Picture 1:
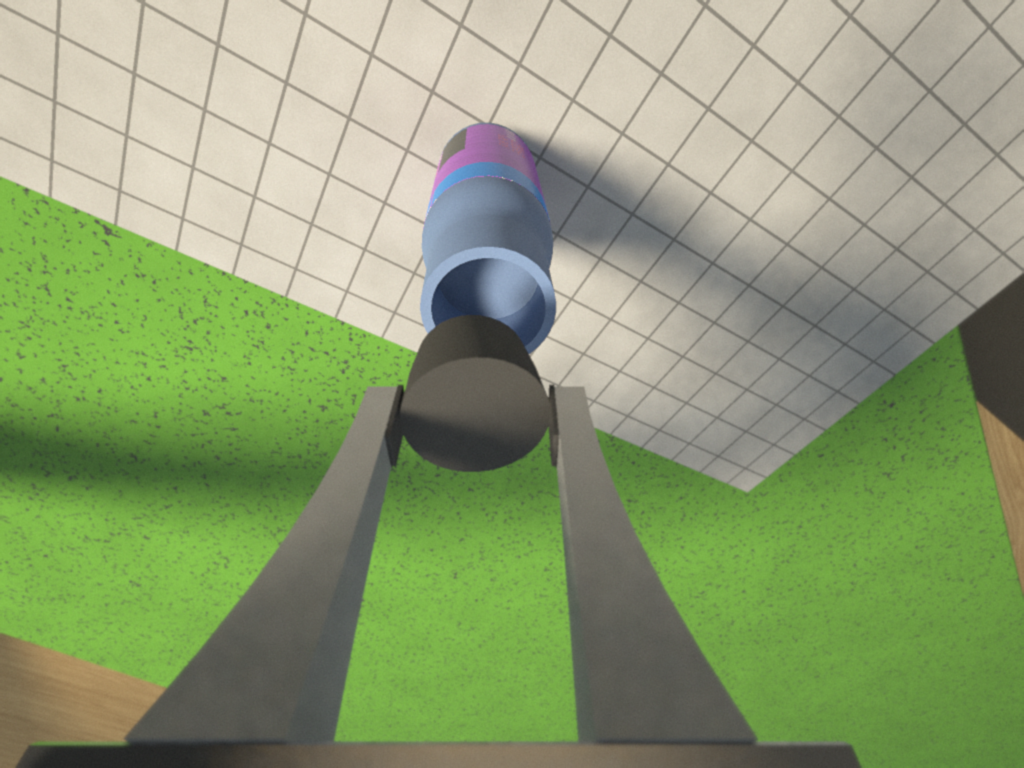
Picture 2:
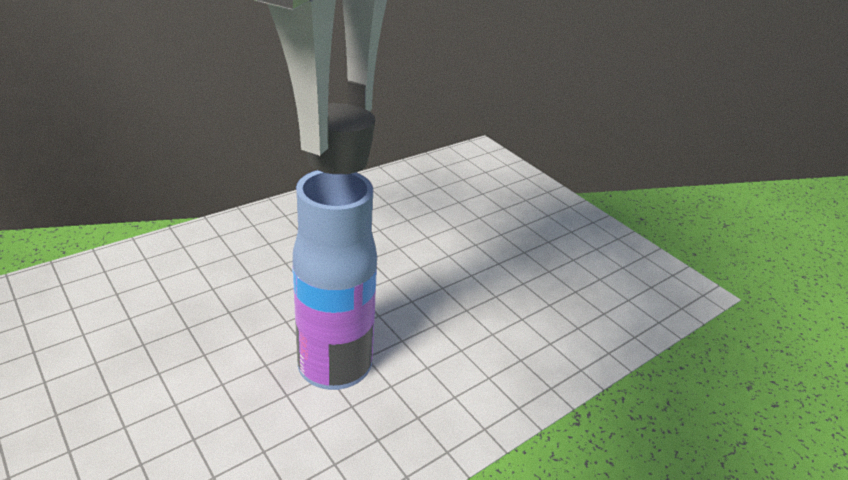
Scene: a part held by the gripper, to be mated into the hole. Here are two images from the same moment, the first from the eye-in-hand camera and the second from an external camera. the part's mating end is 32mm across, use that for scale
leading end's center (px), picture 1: (471, 362)
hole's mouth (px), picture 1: (488, 311)
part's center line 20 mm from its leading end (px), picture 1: (475, 412)
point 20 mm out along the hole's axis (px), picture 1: (489, 351)
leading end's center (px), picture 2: (337, 161)
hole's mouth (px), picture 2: (335, 188)
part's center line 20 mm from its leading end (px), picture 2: (338, 122)
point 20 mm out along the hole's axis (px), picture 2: (335, 153)
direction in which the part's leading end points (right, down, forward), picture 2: [-0.10, 0.84, 0.53]
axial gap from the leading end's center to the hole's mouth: 19.2 mm
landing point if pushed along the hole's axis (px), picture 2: (337, 194)
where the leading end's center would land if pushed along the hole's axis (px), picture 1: (473, 323)

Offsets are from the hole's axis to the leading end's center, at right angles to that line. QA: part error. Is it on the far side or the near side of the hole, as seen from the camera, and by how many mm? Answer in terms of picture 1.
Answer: Far side, 4.2 mm

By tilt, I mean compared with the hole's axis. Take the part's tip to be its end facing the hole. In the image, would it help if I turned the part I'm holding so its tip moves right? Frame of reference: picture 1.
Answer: Yes

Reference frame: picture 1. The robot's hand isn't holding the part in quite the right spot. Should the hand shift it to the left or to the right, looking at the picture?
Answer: It should shift it to the right.

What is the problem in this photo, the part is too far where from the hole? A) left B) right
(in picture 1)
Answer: A

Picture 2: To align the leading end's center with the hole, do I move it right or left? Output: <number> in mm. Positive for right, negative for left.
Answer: -1.2

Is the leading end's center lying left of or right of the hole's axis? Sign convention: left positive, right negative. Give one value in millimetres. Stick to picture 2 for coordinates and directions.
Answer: -1.2
